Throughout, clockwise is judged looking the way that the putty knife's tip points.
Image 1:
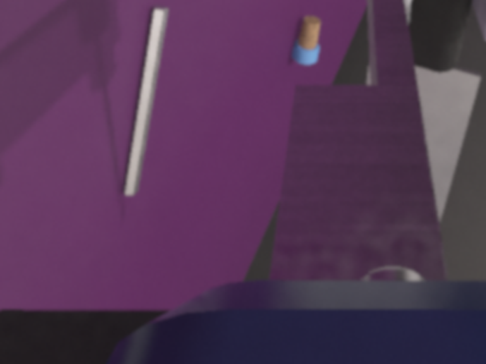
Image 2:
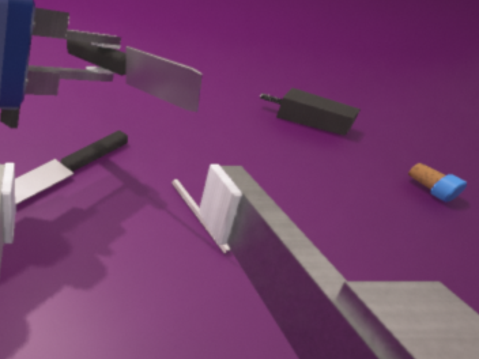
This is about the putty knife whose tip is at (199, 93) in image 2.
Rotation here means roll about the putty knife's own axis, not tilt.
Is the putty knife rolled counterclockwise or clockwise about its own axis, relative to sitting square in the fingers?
clockwise

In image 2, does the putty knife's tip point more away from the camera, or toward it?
toward

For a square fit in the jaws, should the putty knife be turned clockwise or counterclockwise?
counterclockwise
